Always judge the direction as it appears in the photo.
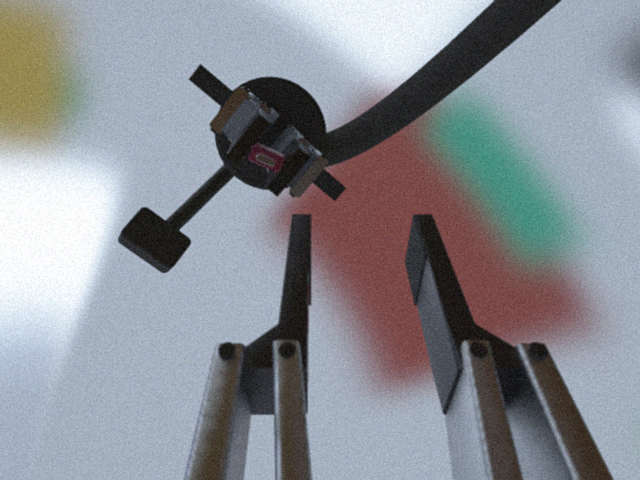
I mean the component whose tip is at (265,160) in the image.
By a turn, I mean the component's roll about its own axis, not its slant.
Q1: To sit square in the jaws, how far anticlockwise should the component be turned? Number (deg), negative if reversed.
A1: -16
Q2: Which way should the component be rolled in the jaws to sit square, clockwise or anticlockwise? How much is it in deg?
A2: clockwise, 16 degrees
